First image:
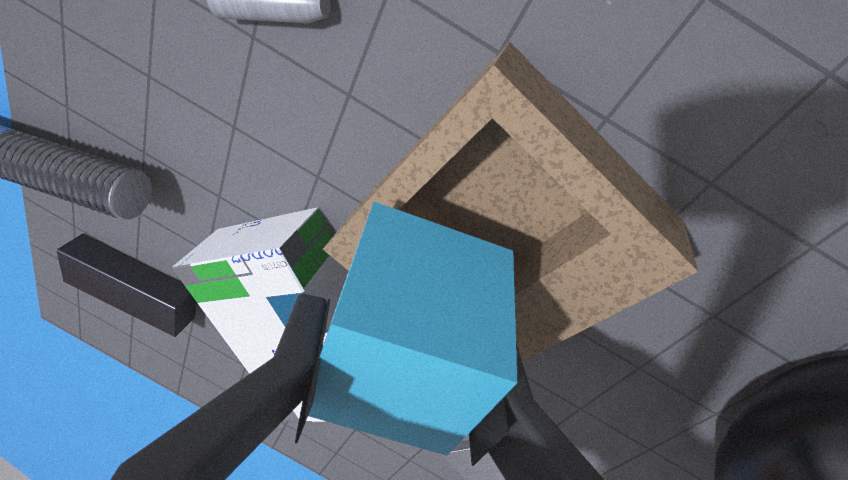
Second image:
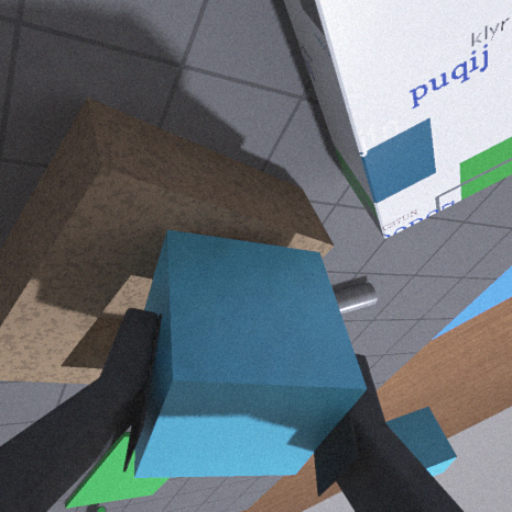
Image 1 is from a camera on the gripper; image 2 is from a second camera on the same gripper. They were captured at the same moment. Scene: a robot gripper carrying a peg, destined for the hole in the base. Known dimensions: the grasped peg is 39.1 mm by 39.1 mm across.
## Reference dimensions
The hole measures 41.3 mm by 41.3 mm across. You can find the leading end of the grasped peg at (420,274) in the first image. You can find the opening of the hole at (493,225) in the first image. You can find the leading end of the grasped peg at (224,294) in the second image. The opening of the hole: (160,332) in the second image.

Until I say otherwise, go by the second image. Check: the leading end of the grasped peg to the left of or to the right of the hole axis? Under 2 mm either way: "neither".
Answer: right
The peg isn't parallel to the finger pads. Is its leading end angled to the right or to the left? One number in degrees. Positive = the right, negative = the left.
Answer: -8
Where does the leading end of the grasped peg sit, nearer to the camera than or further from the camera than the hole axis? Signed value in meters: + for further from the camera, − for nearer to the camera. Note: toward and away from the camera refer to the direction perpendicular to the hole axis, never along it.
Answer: -0.0163
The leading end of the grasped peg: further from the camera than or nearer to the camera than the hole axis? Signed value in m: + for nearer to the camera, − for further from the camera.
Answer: 0.0163
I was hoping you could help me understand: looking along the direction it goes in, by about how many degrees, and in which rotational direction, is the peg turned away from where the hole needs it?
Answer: 19° counterclockwise
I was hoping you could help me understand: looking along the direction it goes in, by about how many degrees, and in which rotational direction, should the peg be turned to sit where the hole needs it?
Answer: 19° clockwise
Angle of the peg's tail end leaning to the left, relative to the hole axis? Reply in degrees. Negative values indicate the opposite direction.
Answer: 9
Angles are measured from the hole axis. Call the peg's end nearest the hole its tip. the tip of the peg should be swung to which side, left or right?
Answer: left
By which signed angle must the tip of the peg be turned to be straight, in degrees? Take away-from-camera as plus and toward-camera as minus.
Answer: -7°
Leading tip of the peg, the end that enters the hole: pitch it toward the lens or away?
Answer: Toward the lens
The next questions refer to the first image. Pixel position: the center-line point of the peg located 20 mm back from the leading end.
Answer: (410,329)
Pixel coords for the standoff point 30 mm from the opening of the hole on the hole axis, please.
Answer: (469,298)
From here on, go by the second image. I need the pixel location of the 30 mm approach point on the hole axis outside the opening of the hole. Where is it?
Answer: (184,429)
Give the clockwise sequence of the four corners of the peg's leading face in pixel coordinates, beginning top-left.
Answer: (167,229), (319,252), (268,343), (137,333)
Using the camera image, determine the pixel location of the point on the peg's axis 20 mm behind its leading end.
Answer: (233,357)
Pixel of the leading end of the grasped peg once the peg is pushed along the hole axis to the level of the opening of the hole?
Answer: (219,280)
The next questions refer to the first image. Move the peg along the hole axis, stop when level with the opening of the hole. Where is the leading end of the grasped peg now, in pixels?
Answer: (425,264)
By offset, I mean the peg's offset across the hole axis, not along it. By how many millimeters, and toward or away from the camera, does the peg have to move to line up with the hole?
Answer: 21.7 mm toward the camera.
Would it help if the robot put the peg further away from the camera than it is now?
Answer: No
